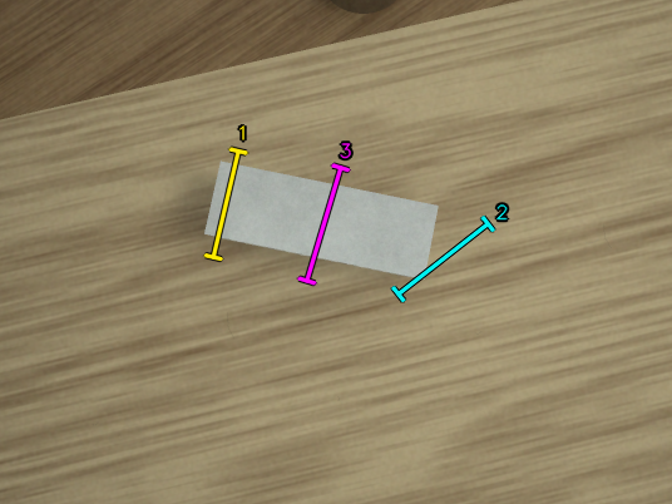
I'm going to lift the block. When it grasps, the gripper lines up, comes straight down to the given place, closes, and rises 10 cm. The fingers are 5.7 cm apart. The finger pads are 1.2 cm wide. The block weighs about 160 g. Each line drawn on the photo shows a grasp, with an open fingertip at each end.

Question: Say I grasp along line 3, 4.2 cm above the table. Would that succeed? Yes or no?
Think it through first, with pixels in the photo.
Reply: Open fingertips: [307, 280] and [340, 167]
Way in: clear.
The fingers overlap it by 0.6 cm from their tips.
Width at the pads: 3.5 cm
Once gripped, the pads press on it about 5° from head-on.
Weight: about 160 g
Center of mass: [322, 224], 0.2 cm horizontally from the middle of where it's gripped
The pads can hold that.
Answer: Yes
